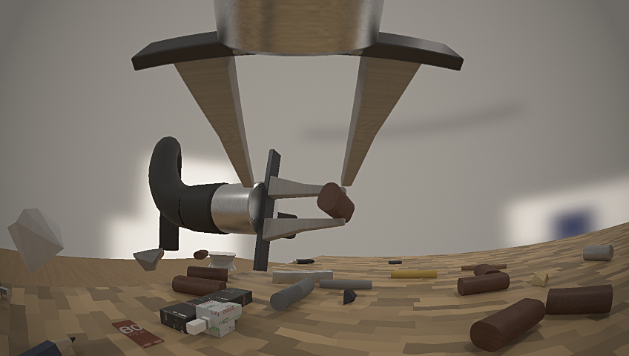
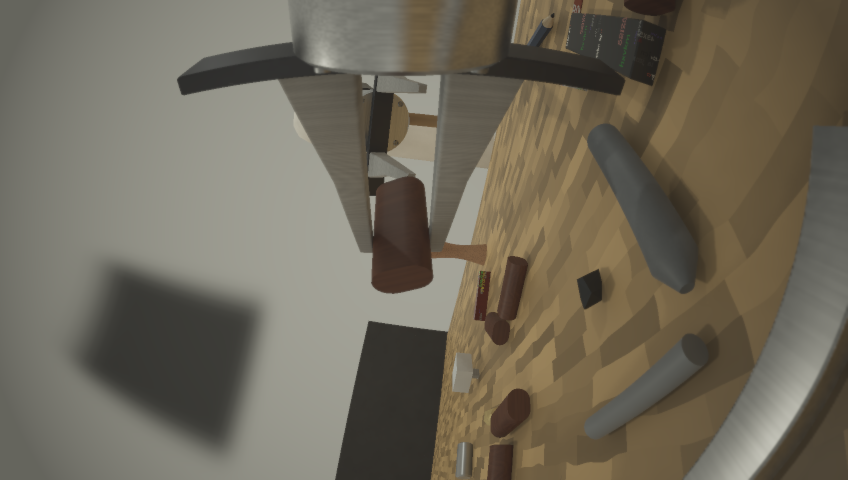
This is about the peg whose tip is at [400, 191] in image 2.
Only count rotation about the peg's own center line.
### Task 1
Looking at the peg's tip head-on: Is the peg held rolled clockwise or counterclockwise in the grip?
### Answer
Clockwise
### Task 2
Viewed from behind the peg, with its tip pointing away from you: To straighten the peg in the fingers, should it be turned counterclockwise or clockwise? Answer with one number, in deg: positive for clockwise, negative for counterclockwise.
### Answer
21
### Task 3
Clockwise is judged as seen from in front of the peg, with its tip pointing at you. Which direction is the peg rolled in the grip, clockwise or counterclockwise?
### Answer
Clockwise
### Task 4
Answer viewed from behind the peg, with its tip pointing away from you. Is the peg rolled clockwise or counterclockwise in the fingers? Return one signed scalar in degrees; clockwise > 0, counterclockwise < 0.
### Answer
-21
